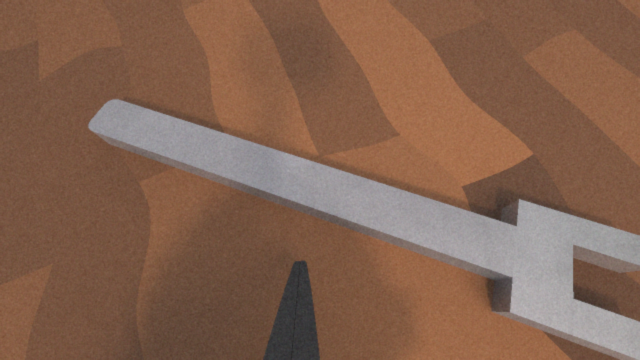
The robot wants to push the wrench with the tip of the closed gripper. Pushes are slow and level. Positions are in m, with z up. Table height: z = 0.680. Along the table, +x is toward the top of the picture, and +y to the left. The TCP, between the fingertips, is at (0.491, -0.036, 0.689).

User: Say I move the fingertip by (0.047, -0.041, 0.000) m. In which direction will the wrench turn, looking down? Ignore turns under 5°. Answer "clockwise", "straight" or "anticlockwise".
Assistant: straight
